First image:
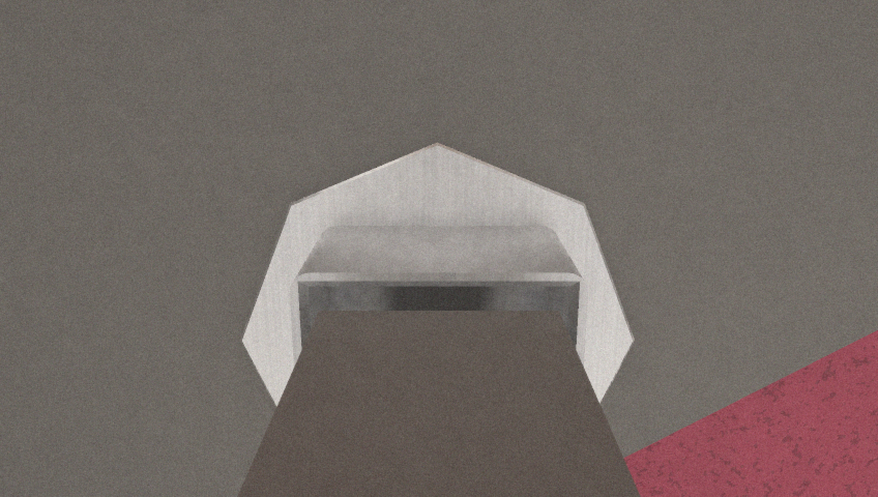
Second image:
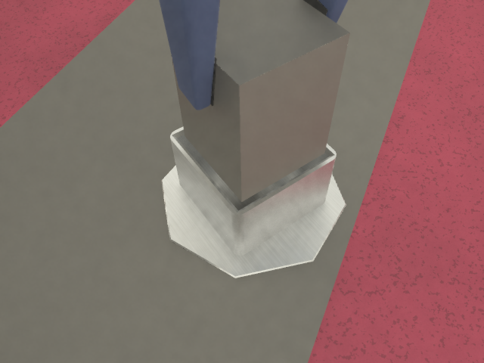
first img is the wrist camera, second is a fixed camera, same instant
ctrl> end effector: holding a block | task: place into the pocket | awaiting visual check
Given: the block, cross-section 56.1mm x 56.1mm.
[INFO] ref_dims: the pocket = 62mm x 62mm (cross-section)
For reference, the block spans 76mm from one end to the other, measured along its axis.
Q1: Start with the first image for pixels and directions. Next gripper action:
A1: It's lined up and straight, so push it straight in.
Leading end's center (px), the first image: (438, 417)
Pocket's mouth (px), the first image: (438, 408)
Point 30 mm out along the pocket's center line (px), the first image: (438, 479)
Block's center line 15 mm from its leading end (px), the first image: (438, 451)
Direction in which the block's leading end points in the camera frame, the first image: [0.00, -0.28, 0.96]
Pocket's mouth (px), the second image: (251, 144)
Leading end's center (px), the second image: (253, 144)
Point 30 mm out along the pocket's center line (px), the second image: (252, 105)
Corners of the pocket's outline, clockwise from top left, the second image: (176, 135), (262, 93), (329, 154), (238, 208)
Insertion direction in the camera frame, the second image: [0.00, 0.60, 0.80]
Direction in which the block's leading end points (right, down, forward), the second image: [0.00, 0.60, 0.80]
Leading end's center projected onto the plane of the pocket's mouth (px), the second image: (253, 146)
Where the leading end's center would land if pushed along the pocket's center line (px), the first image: (438, 414)
